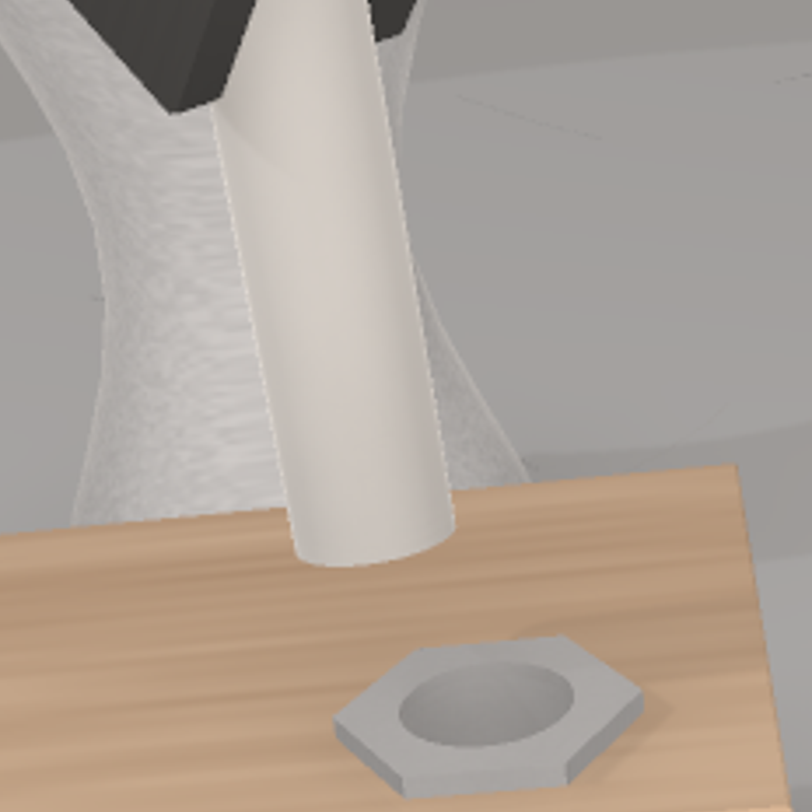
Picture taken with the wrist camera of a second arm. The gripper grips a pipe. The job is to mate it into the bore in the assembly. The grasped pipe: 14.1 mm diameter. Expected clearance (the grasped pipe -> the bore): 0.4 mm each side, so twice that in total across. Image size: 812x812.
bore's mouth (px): x=486, y=703
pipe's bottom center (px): x=375, y=537
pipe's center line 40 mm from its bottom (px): x=291, y=71
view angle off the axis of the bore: 62°
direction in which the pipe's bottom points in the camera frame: [0.17, 0.92, 0.36]
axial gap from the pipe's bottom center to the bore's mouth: 11 mm
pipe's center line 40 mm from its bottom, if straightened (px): x=308, y=79
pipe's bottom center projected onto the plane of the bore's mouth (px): x=391, y=647
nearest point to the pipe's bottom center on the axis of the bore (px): x=471, y=588

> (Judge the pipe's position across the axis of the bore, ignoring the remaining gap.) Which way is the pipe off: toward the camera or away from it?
Away from the camera, 13 mm.

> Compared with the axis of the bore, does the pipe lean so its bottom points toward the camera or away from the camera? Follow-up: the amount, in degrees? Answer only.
toward, 6°

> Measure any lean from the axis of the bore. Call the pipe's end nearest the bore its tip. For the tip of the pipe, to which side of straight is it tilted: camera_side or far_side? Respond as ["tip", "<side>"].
["tip", "camera_side"]

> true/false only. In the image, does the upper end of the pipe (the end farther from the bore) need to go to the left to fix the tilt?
false

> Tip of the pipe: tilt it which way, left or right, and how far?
2° to the left

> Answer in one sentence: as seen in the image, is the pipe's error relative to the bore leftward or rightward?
Its error is leftward.

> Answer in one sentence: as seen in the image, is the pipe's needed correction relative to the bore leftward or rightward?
Its needed correction is rightward.
